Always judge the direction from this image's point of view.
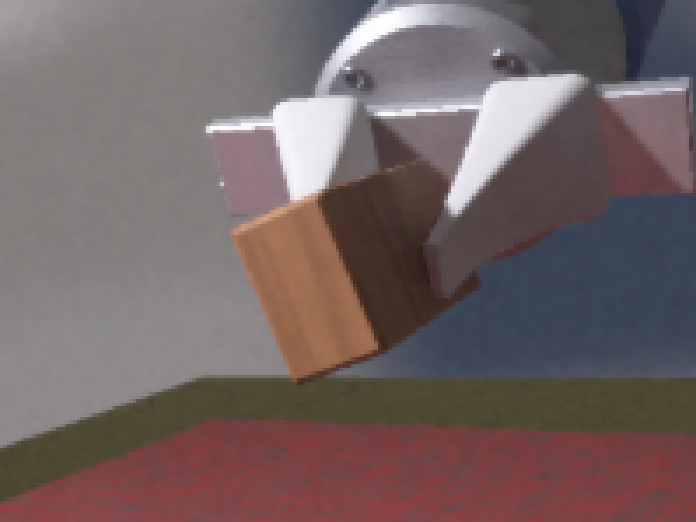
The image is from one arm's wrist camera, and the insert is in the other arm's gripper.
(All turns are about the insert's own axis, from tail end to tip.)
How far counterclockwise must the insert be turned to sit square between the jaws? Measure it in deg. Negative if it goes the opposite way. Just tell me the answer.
-20
